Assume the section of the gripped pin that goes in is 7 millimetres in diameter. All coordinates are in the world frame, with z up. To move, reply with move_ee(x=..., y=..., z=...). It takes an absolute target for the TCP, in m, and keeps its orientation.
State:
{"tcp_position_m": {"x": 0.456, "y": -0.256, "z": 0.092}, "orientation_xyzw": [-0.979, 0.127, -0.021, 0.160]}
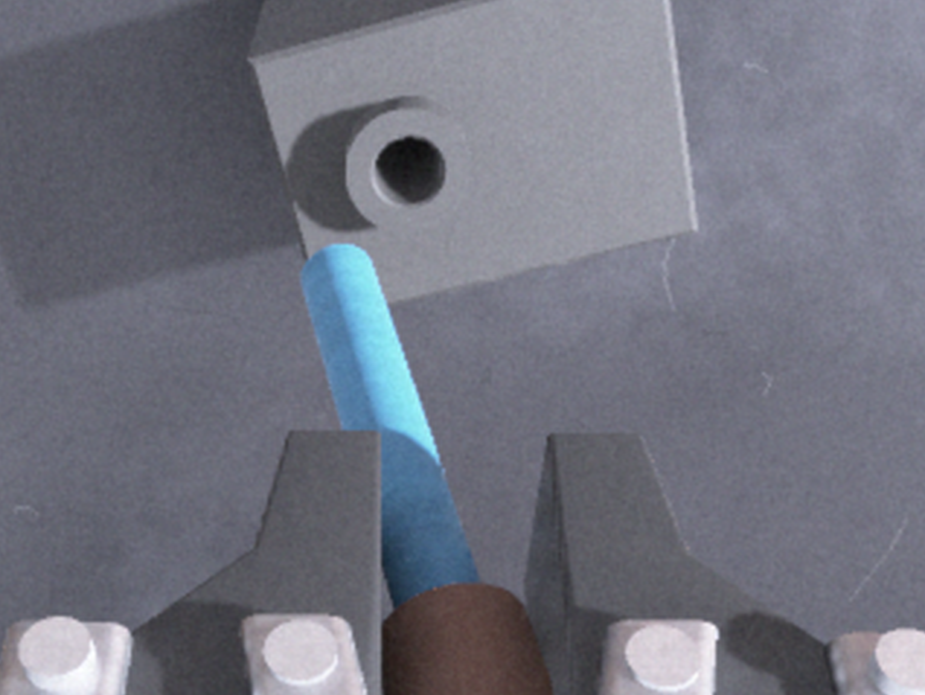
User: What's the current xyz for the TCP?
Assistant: {"x": 0.456, "y": -0.256, "z": 0.092}
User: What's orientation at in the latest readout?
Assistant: [-0.979, 0.127, -0.021, 0.160]
